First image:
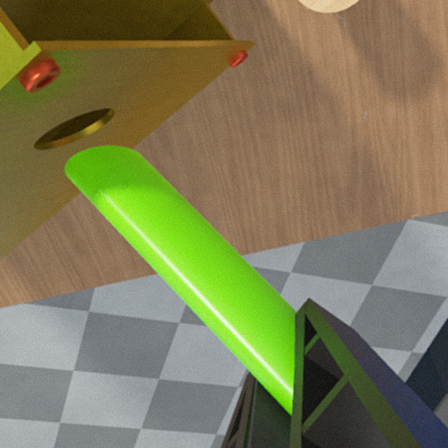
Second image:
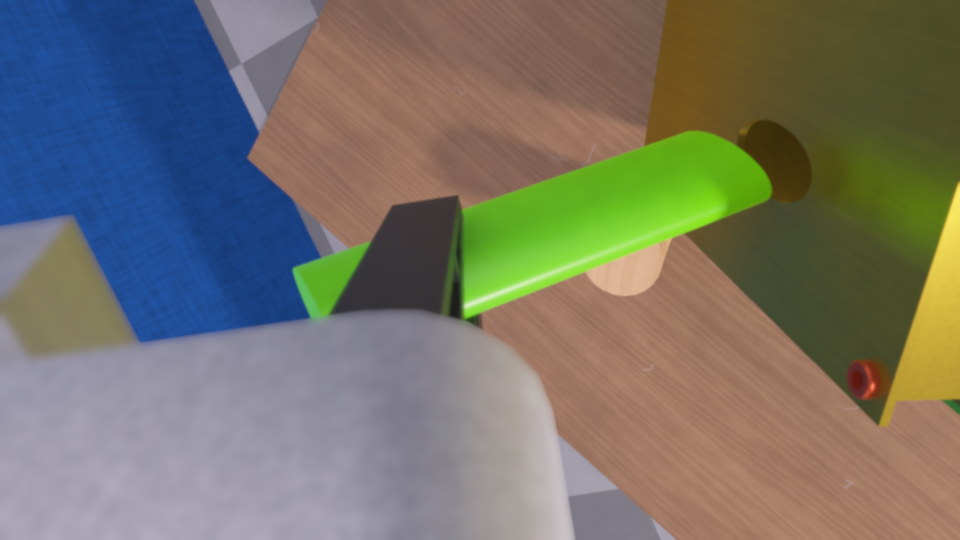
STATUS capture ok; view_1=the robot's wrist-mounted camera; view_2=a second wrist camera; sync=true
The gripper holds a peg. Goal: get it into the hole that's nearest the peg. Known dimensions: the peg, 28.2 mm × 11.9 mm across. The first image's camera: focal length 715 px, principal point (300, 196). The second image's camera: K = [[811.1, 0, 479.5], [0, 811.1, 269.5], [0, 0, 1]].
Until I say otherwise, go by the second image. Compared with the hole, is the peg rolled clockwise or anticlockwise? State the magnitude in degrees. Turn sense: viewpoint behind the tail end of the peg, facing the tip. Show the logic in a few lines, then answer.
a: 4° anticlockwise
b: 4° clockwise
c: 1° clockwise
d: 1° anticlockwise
Across its tip, its midline runs from (720, 192) to (722, 138)
Matched to the hole, that would run from (722, 192) to (720, 137)
So it's rolled about 4° clockwise
=> b

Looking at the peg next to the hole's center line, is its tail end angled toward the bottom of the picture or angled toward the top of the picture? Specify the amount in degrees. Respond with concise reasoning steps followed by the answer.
Tip at (721, 165)
50 mm back along its center line: (497, 247)
If it were straight, that would be at (473, 160)
The difference has a component of 84.6 px toward the bottom of the picture
At about 5.44 px/mm, that's 84.6 / 5.44 = 15.6 mm
Its tail end leans asin(15.6 / 50) = 18° that way, so its tip points toward the top of the picture
=> down, 18°

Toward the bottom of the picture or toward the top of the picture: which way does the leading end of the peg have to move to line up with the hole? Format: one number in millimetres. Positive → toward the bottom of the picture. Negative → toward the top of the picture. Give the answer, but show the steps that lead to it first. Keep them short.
Tip at (721, 165), hole at (771, 159)
Gap along the axis ≈ 11.3 mm
Pushed straight in, it lands at (774, 167)
Its miss has a component of 7.4 px toward the bottom of the picture
Scale that way ≈ 5.01 px/mm
Offset = 7.4 / 5.01 = 1.5 mm
=> -1.5

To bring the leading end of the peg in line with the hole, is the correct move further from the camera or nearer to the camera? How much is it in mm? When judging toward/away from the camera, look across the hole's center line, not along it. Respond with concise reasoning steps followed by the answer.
The second image: tip at (721, 165), hole at (771, 159)
The first image: tip at (107, 167), hole at (77, 128)
Let g be the gap along the axis, d the offset away from the second image's camera, and s the offset downward in the second image
s ≈ 1.5 mm
In the second image it looks 9.2 mm out along the axis: 0.87 g + 0.49 d = 9.2
In the first image it looks 0.1 mm across the axis (right is positive): 0.7 d + 0.72 s = 0.1
Solving: g = 11.4 mm, d = -1.4 mm
=> further, 1.4 mm

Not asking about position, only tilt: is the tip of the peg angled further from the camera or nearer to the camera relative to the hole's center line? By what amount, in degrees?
further, 11°

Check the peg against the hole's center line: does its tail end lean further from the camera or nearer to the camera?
nearer
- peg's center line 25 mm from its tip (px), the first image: (179, 241)
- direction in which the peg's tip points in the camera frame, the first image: [-0.70, -0.66, 0.28]
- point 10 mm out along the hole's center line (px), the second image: (725, 158)
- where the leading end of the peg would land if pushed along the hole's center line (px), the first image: (76, 126)
